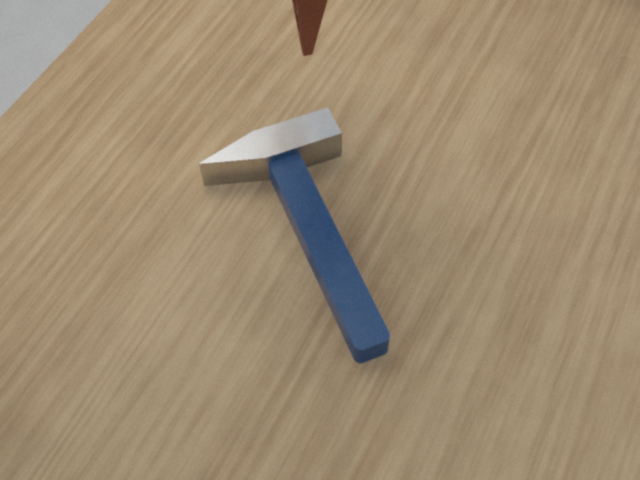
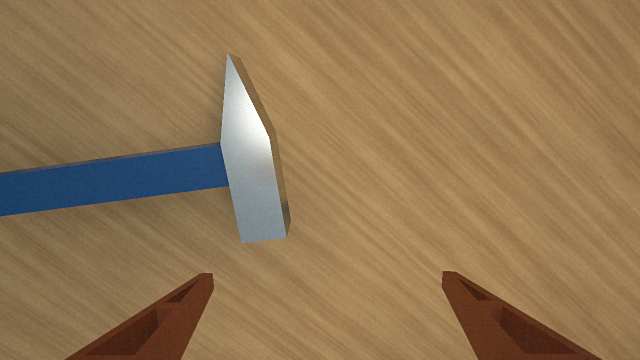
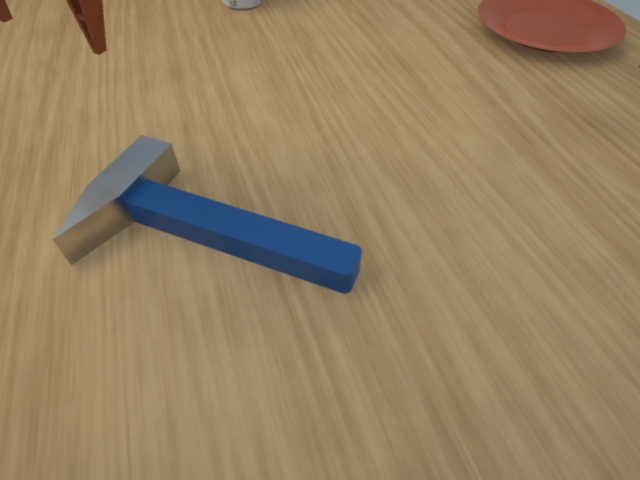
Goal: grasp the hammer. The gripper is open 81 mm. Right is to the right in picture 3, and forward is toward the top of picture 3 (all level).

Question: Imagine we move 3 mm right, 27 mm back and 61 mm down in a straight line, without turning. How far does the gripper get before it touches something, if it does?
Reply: All the way
